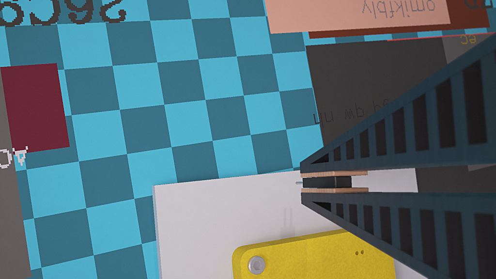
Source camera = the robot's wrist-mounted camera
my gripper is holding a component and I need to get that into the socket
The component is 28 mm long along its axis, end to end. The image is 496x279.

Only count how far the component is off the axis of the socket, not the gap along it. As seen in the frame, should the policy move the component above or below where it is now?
Below
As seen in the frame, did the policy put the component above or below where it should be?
Above
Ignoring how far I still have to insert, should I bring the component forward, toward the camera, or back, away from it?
I should bring it back.
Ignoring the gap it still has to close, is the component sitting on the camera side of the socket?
Yes
